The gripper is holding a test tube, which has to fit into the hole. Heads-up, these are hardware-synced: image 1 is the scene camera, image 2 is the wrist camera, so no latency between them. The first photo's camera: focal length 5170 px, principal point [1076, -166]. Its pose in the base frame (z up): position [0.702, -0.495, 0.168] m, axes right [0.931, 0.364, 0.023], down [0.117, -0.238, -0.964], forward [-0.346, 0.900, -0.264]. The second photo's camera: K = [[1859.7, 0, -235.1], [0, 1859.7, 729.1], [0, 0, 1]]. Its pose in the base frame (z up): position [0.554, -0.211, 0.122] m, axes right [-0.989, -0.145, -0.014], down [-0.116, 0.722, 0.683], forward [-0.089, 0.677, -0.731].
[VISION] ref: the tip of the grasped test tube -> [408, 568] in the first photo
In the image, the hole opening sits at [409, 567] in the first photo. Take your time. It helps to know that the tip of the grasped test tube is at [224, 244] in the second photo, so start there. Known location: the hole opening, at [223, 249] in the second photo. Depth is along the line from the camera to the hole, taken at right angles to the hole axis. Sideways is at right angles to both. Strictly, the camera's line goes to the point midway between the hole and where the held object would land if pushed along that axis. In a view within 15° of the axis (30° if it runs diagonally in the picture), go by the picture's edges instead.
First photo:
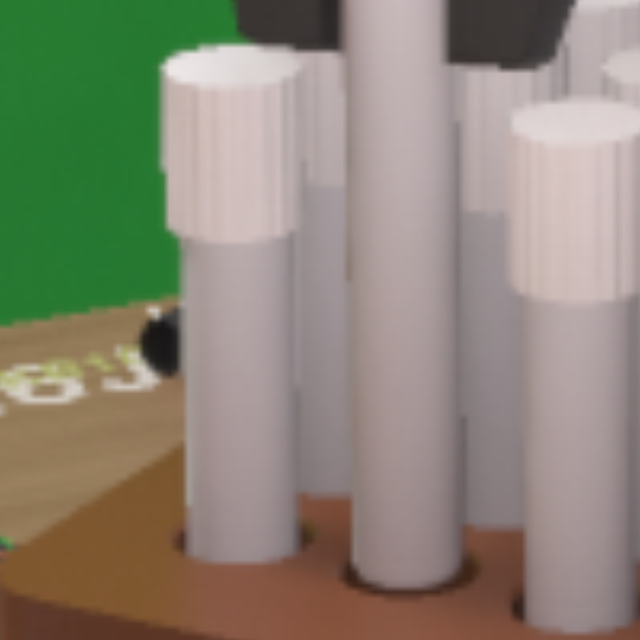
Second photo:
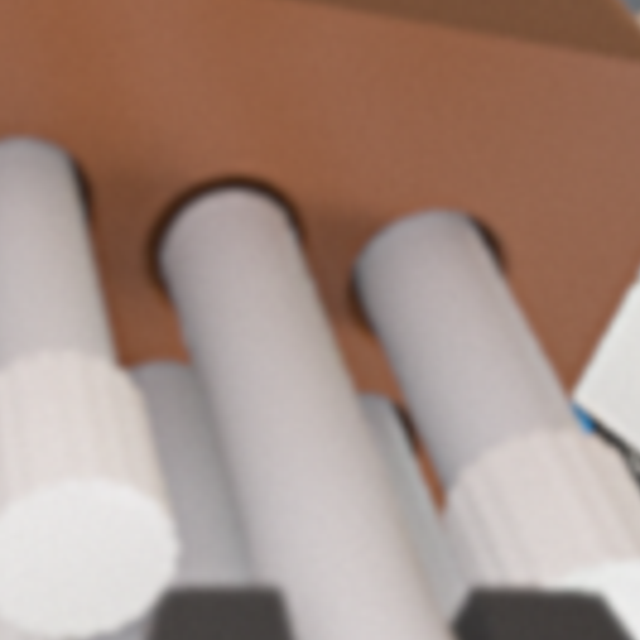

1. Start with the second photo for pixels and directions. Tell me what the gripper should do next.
It's lined up and straight, so push it straight in.

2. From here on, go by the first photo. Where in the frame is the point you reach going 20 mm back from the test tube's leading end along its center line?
[404, 338]

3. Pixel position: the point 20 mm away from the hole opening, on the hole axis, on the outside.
[406, 338]

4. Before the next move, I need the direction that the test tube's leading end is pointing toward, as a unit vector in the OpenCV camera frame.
[-0.02, 0.96, 0.26]

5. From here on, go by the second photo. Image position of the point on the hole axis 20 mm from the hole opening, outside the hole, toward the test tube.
[274, 400]

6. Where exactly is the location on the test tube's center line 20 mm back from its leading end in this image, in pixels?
[275, 394]

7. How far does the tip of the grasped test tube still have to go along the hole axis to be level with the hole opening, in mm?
0.2 mm

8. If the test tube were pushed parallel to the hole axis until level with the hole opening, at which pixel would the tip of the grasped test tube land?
[224, 243]

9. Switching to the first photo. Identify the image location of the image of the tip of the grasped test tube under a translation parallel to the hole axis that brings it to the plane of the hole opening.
[408, 570]
